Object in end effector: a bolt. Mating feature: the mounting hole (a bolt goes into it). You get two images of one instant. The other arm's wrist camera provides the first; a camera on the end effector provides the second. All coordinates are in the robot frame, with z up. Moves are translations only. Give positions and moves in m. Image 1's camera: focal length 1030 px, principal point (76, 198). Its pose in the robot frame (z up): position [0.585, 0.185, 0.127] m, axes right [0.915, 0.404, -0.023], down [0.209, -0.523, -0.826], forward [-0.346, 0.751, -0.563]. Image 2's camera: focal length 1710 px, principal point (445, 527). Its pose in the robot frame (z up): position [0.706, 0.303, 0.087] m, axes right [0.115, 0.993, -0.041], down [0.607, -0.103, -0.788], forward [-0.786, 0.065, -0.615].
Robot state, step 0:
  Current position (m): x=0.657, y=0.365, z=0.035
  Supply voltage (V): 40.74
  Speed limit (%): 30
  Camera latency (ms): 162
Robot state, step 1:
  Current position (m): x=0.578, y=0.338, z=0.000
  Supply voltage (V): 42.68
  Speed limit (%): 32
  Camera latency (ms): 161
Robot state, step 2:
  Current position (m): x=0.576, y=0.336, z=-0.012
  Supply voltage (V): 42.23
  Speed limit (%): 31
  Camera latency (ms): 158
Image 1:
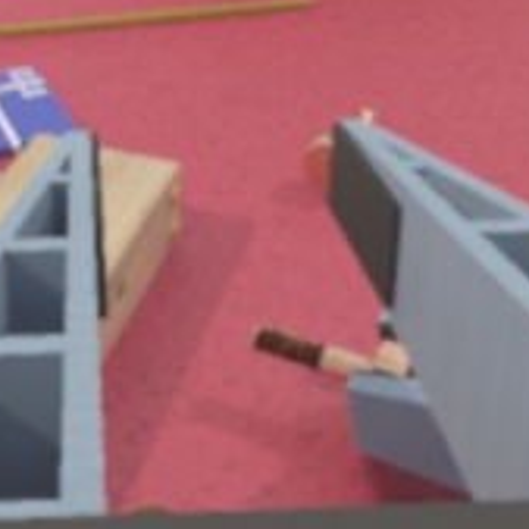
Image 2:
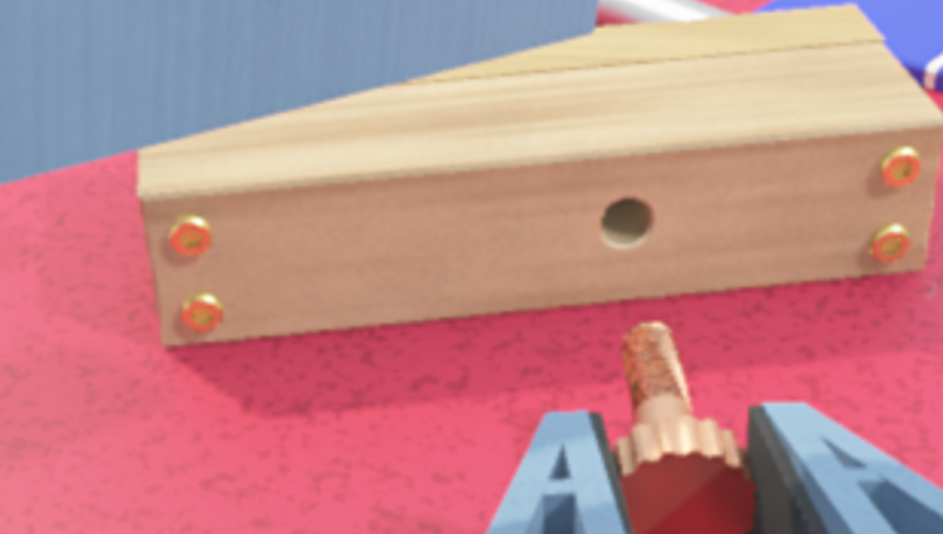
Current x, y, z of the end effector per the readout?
x=0.576, y=0.336, z=-0.012
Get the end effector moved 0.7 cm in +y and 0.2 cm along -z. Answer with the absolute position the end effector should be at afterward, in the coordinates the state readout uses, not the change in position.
x=0.576, y=0.343, z=-0.014
